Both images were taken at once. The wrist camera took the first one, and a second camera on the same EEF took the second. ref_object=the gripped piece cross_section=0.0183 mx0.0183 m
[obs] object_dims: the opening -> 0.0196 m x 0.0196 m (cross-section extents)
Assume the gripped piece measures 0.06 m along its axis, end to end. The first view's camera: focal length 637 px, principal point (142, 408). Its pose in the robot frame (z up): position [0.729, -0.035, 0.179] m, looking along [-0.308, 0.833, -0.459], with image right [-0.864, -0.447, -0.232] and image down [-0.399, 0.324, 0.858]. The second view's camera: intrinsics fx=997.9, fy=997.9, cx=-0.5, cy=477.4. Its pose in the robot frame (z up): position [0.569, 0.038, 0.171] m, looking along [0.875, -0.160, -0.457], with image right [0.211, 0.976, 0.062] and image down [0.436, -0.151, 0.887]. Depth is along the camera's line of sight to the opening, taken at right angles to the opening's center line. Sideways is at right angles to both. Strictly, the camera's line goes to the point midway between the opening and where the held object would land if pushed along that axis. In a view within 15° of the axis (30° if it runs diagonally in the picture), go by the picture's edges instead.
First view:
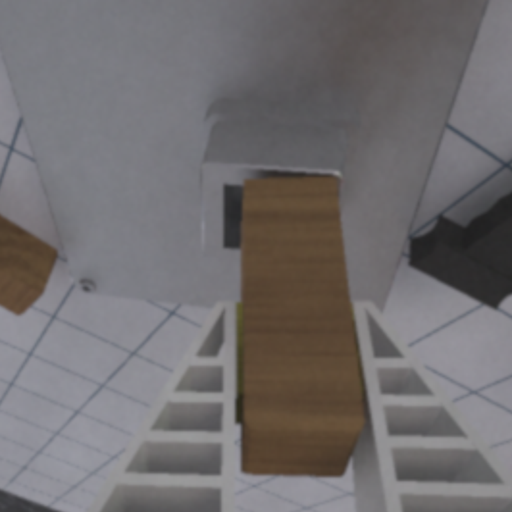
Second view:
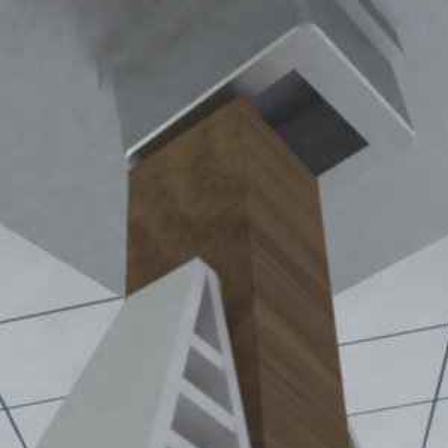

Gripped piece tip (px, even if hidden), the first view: (285, 210)
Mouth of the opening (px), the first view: (266, 221)
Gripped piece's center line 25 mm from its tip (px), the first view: (289, 297)
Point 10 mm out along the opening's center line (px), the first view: (259, 254)
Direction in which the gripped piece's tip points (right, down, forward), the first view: [0.08, -0.85, 0.52]
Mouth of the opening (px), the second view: (270, 150)
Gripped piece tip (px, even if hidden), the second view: (222, 169)
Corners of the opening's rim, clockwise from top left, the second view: (170, 156), (294, 68), (370, 144), (250, 219)
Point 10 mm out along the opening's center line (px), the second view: (284, 205)
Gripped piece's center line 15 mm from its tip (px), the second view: (226, 248)
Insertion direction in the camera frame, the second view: [-0.06, -0.89, 0.46]
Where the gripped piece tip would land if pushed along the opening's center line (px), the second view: (220, 159)
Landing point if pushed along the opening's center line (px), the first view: (286, 203)
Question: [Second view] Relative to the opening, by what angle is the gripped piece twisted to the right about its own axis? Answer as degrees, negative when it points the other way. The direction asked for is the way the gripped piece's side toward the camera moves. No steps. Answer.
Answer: 0
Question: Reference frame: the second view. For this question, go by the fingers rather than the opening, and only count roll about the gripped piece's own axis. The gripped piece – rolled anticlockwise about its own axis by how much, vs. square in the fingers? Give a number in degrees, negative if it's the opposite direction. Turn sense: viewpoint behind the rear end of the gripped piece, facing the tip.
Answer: 0
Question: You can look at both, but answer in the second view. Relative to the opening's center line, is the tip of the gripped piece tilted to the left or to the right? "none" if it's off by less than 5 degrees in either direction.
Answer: Right
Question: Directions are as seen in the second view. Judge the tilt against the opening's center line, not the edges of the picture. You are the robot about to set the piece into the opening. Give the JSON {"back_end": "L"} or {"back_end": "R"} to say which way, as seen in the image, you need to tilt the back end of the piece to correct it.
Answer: {"back_end": "R"}
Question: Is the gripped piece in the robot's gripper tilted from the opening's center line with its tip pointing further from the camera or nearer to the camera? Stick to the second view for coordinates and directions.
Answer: Further
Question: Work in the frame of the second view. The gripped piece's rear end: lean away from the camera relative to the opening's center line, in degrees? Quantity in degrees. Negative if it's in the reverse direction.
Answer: -7
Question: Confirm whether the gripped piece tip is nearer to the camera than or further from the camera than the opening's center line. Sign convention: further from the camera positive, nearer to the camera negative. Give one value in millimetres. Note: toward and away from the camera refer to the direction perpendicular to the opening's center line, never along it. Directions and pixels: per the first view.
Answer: -5.9
